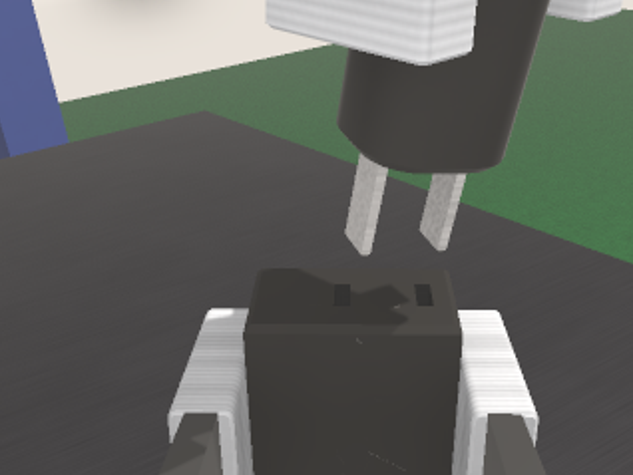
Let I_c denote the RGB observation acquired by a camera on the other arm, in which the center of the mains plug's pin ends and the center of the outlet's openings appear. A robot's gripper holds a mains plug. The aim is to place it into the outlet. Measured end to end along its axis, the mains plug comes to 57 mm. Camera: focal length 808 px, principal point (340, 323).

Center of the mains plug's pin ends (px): (395, 243)
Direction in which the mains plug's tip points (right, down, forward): [-0.16, 0.81, 0.56]
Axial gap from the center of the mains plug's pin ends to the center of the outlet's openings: 8.6 mm
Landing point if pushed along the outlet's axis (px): (393, 294)
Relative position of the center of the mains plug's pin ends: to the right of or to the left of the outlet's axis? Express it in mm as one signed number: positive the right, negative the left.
1.6
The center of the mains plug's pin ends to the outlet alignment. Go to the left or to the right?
Left
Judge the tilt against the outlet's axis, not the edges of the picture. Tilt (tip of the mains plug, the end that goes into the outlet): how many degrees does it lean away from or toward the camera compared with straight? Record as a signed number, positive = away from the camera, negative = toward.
4°
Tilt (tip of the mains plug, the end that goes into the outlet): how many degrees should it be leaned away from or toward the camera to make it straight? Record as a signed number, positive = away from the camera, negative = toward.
-4°
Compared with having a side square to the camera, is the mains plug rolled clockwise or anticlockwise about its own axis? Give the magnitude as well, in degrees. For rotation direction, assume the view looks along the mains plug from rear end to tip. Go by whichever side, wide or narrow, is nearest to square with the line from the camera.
31° anticlockwise
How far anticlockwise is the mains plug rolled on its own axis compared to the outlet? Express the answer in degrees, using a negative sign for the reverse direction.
23
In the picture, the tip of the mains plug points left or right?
left
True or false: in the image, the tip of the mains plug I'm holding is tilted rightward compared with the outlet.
False
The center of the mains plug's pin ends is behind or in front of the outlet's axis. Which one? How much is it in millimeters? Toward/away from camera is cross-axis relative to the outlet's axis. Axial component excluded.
0.3 mm behind
